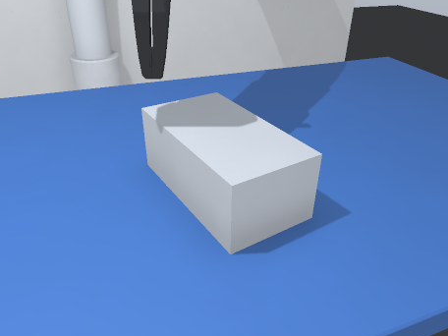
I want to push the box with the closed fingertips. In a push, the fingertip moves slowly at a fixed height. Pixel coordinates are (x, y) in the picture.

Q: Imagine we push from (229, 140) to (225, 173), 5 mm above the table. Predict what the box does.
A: It slides, and turns counterclockwise by about 20° (seen from above).
